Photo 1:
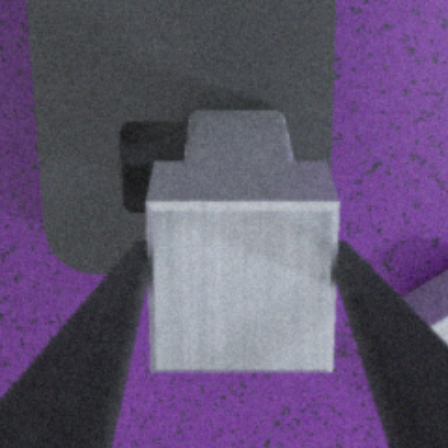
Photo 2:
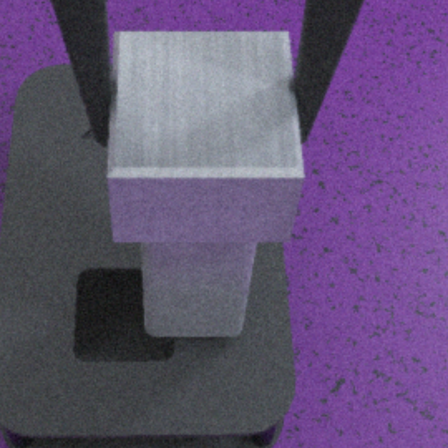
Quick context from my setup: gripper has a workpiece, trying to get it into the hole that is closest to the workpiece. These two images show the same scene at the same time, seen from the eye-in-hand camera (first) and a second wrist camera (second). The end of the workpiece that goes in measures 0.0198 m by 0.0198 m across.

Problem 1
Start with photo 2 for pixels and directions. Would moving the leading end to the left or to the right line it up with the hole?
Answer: Left
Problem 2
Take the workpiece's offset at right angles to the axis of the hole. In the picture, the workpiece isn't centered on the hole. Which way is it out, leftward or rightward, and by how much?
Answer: Rightward, 14.2 mm
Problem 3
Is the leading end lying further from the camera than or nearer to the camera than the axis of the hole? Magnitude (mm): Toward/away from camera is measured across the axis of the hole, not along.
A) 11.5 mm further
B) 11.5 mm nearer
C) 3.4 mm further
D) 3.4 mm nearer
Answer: C
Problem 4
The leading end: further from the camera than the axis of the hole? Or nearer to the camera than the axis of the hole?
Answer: Further
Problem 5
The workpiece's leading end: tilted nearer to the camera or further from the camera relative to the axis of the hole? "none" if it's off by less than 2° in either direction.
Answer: none
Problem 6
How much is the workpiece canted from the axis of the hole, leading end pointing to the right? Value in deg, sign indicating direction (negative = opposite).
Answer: 0
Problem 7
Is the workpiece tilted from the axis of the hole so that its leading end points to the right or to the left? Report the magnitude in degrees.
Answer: 0°
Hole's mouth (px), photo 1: (169,167)
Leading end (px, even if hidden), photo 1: (236,155)
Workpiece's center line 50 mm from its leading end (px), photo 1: (240,249)
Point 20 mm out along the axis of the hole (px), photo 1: (165,202)
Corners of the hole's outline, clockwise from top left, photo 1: (119,121), (217,120), (218,212), (123,213)
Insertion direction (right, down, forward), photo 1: [0.00, -0.35, 0.94]
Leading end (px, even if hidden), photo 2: (192,292)
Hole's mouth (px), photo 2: (124,313)
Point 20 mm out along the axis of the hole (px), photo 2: (121,270)
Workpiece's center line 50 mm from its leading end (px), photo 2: (200,157)
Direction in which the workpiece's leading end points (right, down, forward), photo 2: [0.00, 0.60, 0.80]
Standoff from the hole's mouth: 2.4 mm
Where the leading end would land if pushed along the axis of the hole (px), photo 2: (192,297)
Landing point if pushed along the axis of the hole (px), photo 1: (236,151)
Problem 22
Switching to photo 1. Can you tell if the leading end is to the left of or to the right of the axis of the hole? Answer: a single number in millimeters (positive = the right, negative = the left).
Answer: +13.9
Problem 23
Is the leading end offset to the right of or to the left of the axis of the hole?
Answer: Right
